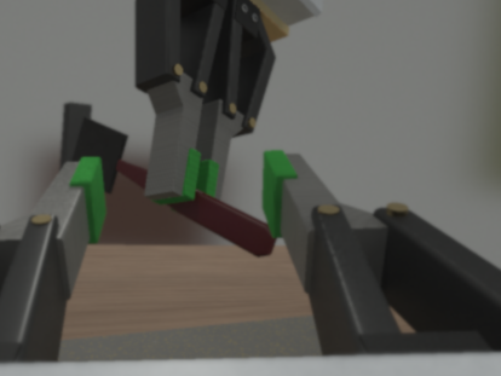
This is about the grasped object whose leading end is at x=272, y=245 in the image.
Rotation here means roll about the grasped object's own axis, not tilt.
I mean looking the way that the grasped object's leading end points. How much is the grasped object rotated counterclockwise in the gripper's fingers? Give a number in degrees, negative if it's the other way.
-12.8
